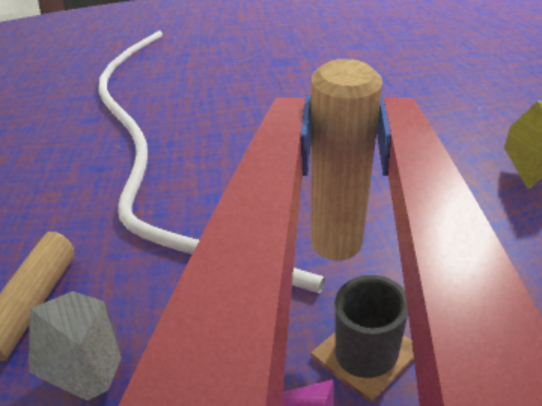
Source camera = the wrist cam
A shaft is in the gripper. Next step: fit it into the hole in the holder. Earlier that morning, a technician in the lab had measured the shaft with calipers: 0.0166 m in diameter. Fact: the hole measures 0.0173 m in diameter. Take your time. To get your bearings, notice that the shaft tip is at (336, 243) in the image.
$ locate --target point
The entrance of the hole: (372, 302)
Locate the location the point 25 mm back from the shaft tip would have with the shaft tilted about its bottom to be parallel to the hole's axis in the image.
(336, 184)

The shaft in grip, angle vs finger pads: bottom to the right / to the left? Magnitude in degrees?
2.3 deg left

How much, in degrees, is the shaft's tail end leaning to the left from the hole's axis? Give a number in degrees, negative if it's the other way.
-2.6

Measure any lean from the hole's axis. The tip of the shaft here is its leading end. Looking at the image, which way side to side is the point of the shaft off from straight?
Left

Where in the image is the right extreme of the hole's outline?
(401, 303)

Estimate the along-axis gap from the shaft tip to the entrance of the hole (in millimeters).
4

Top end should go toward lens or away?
away

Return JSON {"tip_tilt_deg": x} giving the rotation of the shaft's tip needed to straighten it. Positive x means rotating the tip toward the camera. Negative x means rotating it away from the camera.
{"tip_tilt_deg": 5.2}

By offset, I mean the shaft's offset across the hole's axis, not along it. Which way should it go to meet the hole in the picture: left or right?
Right

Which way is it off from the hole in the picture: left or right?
Left

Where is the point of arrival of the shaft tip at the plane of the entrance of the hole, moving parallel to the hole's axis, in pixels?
(336, 251)

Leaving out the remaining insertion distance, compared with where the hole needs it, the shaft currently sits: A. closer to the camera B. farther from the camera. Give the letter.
B
